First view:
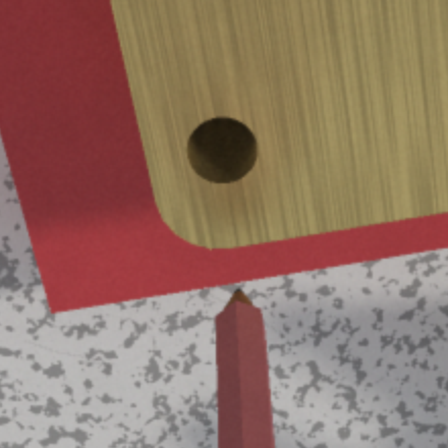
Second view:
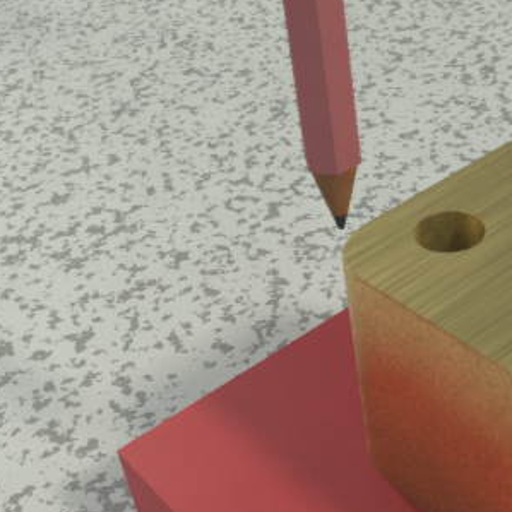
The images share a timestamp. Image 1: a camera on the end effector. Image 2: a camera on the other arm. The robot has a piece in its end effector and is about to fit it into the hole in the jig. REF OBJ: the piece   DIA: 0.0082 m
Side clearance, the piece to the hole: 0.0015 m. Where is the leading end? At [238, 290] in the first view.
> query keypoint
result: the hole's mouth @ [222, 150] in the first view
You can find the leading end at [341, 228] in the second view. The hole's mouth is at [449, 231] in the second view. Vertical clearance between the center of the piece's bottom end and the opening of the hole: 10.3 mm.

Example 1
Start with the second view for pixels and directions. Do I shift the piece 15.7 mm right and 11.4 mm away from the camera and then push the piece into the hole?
Yes. It's already straight, so go ahead.

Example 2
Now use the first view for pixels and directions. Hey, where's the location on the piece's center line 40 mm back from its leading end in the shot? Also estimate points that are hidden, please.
[246, 428]

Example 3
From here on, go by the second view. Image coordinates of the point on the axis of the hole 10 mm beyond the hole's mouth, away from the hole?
[445, 176]

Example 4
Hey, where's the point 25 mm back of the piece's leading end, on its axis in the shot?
[320, 64]

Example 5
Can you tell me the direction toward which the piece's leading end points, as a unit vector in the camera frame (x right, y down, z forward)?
[0.10, 0.85, 0.51]

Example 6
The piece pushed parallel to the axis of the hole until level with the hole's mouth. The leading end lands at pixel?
[349, 286]

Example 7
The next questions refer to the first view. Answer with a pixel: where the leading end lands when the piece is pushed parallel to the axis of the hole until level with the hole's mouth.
[236, 259]

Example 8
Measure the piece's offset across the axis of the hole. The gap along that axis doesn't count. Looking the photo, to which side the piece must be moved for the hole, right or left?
Left

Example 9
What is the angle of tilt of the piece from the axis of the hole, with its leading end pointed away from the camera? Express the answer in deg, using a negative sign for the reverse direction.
1
